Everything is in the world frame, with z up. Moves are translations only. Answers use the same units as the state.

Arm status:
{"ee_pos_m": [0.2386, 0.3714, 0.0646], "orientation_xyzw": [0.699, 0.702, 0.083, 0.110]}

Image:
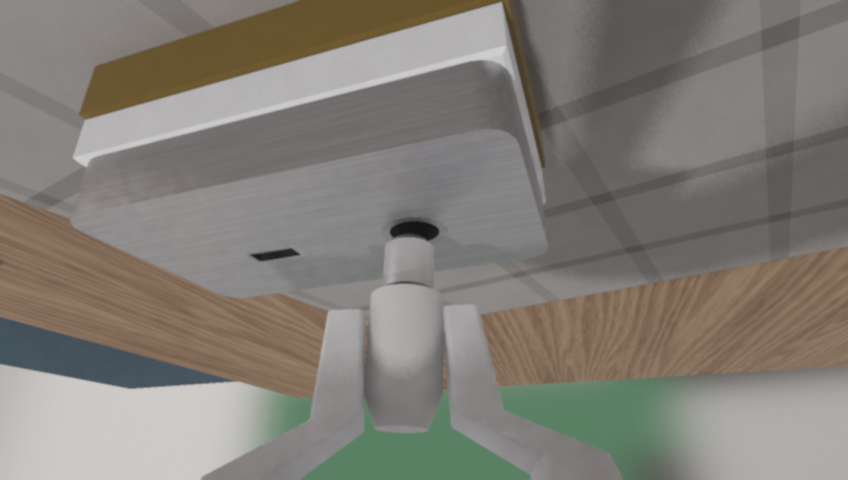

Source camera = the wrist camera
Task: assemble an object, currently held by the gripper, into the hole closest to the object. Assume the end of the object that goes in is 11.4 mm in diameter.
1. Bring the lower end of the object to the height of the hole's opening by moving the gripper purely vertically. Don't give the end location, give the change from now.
[0.0000, 0.0000, -0.0024]

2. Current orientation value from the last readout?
[0.699, 0.702, 0.083, 0.110]

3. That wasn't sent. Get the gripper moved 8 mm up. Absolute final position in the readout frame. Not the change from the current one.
[0.2386, 0.3714, 0.0726]
